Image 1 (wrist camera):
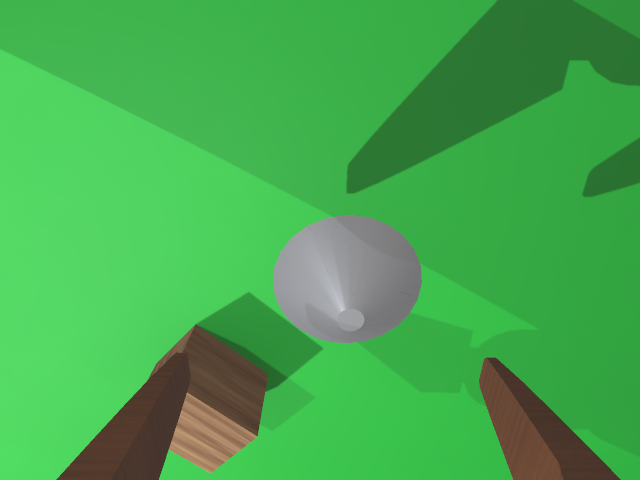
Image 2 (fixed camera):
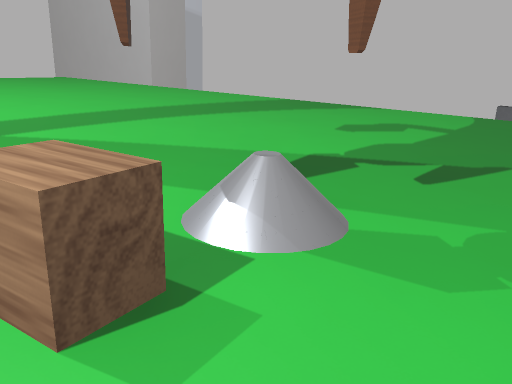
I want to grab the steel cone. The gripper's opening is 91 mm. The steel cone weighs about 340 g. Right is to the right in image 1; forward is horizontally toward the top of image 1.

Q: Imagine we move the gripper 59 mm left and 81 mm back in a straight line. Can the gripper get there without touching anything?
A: Yes.
